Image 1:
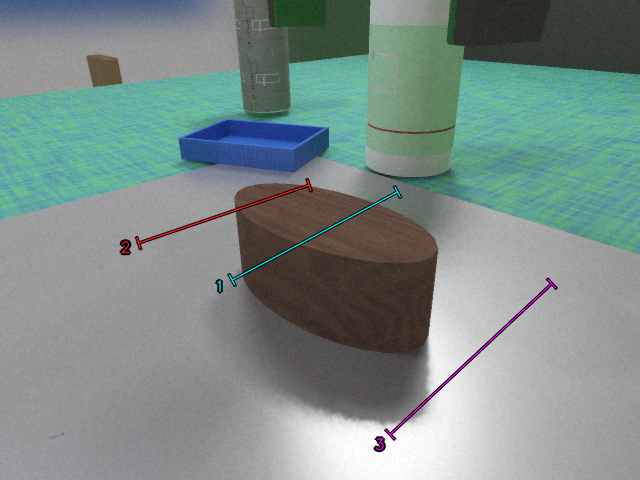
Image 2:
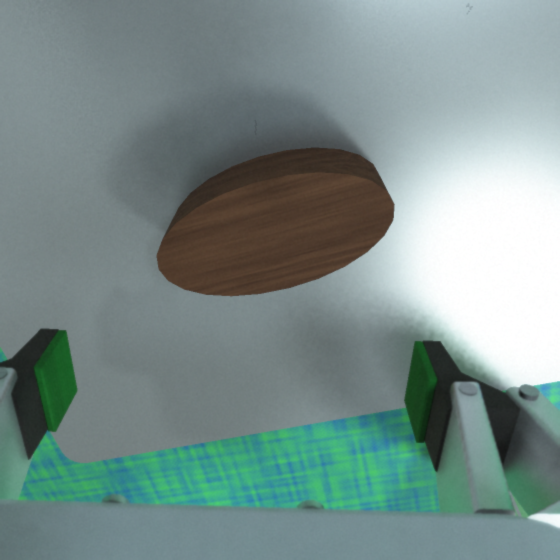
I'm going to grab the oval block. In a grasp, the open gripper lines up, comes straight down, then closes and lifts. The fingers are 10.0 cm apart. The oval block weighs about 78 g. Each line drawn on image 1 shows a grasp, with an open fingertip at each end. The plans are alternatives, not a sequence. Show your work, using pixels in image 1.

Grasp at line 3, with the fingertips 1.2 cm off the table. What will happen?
Open fingertips: (390, 434) and (551, 283)
Way in: clear.
Between the pads: nothing. They close 1.1 cm to the side of it.
Answer: The fingers miss it, and close on air.

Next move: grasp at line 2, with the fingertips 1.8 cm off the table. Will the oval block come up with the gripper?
Open fingertips: (138, 243) and (309, 185)
Way in: clear.
Between the pads: nothing. They close 0.6 cm to the side of it.
Answer: No.
